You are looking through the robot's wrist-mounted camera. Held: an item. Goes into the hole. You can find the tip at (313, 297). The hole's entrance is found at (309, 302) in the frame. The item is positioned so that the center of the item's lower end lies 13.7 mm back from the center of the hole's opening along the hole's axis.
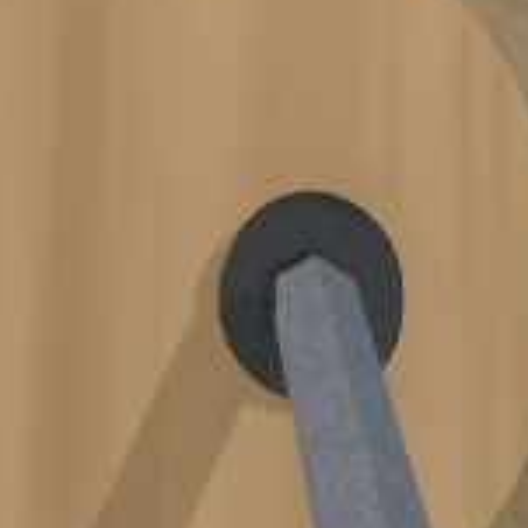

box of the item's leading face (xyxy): [280, 261, 347, 334]
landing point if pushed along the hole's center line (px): (320, 261)
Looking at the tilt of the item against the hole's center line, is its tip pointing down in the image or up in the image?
up
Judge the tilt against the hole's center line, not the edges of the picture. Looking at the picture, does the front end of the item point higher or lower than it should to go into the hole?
higher
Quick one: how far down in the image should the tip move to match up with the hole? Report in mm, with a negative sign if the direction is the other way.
+3
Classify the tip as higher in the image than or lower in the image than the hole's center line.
higher
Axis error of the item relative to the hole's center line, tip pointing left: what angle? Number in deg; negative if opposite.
+9
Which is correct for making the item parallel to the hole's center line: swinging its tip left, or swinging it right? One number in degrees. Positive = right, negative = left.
+9
